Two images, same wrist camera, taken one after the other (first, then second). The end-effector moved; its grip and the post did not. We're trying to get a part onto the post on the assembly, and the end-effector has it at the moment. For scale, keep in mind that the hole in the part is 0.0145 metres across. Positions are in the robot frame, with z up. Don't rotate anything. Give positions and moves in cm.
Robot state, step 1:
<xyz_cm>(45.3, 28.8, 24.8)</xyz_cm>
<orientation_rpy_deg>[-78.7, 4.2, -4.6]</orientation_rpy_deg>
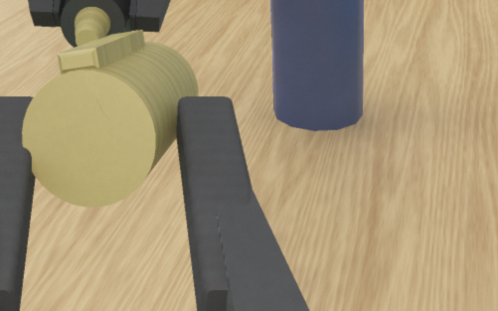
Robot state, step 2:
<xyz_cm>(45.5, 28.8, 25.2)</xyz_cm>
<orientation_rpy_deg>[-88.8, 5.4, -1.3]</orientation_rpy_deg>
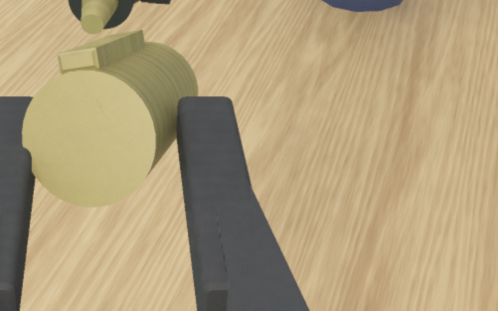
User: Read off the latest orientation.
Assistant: [-88.8, 5.4, -1.3]
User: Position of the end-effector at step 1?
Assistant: (45.3, 28.8, 24.8)
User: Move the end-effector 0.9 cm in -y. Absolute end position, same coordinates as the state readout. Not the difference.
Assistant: (45.5, 27.9, 25.2)
